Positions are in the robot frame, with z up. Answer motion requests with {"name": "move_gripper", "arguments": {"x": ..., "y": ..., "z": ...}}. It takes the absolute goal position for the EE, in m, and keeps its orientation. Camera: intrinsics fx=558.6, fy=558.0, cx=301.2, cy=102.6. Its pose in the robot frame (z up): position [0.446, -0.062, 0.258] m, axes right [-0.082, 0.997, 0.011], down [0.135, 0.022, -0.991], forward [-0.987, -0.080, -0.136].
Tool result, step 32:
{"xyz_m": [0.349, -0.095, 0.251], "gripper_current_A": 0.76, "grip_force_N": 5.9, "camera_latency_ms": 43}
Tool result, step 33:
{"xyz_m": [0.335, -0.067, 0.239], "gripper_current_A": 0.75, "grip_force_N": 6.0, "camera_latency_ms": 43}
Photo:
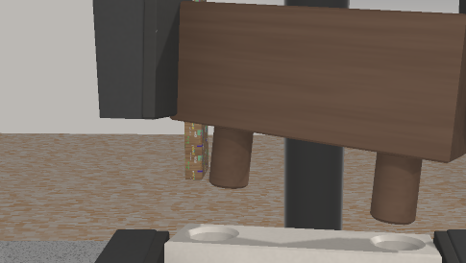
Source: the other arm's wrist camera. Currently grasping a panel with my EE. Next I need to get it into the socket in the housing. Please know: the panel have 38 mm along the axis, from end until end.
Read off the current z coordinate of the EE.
0.239 m
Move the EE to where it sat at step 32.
{"name": "move_gripper", "arguments": {"x": 0.349, "y": -0.095, "z": 0.251}}
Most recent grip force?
6.0 N
